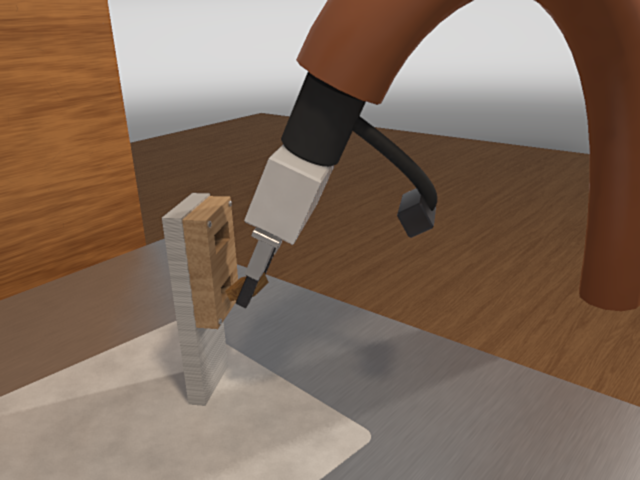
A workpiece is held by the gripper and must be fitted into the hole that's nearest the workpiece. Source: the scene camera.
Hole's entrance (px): [227, 287]
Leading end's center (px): [235, 289]
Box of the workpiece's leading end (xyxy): [225, 277, 245, 301]
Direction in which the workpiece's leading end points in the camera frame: [-0.83, 0.20, 0.52]
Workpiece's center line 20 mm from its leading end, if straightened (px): [254, 290]
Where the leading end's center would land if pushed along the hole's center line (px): [227, 288]

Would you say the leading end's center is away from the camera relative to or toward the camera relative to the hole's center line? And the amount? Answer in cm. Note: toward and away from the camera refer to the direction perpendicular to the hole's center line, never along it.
Unclear from this view: somewhere between 1.0 cm toward and 0.3 cm away. A closer look or another angle would help.

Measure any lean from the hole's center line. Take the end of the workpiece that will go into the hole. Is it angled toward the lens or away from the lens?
Away from the lens

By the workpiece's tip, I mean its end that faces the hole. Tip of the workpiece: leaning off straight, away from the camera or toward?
Away

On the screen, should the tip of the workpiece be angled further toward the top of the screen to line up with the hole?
Yes

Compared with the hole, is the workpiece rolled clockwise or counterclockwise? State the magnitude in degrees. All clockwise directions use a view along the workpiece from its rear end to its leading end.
0°

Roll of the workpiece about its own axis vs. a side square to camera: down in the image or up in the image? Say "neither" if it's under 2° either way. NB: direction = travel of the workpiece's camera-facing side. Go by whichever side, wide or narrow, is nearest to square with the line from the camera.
Down
